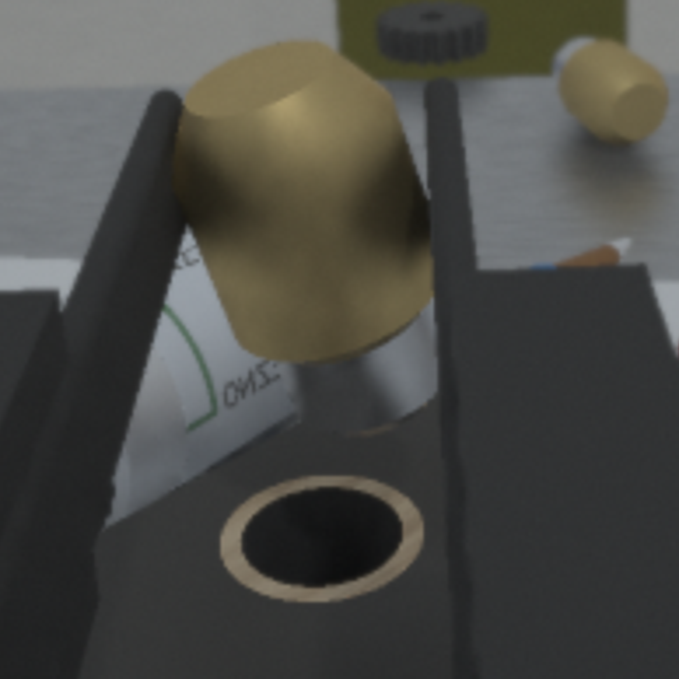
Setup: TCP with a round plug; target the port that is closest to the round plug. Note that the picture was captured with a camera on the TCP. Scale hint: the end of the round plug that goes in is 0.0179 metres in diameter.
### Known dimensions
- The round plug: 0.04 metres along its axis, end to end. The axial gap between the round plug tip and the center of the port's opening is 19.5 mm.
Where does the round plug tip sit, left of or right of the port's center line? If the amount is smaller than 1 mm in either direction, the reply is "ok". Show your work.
Tip at [379, 396], port at [322, 534]
Gap along the axis ≈ 19.5 mm
Pushed straight in, it lands at [388, 550]
Its miss has a component of 65.0 px right
Scale that way ≈ 8.9 px/mm
Offset = 65.0 / 8.9 = 7.3 mm
Answer: right

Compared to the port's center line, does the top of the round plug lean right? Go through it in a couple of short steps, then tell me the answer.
Tip at [379, 396]
30 mm back along its center line: [289, 159]
If it were straight, that would be at [364, 137]
The difference has a component of 76.0 px left
At about 9.93 px/mm, that's 76.0 / 9.93 = 7.7 mm
Its top leans asin(7.7 / 30) = 15° that way, so its tip points right
Answer: no

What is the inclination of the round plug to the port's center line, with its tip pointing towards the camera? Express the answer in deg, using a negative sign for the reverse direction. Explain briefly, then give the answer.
If it were straight, the round plug would be seen about 59° from end-on
It's seen about 56° from end-on
Its top leans 59 - 56 = 3° towards the camera, so its tip points away from the camera
Answer: -3

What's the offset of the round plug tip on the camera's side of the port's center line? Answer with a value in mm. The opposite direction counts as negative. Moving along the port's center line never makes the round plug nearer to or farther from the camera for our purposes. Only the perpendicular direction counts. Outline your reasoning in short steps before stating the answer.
Tip at [379, 396], port at [322, 534]
Gap along the axis ≈ 19.5 mm
Pushed straight in, it lands at [388, 550]
Its miss has a component of 21.2 px towards the camera
Scale that way ≈ 5.52 px/mm
Offset = 21.2 / 5.52 = 3.8 mm
Answer: 3.8

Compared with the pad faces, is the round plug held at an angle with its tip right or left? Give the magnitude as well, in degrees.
right, 15°

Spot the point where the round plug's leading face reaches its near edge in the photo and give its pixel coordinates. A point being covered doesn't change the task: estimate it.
[384, 431]

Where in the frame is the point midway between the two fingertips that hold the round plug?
[307, 146]

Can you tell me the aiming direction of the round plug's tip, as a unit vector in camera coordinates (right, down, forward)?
[0.30, 0.88, 0.37]

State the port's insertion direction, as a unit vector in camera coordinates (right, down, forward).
[0.05, 0.95, 0.31]

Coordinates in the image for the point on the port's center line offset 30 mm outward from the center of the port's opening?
[304, 297]
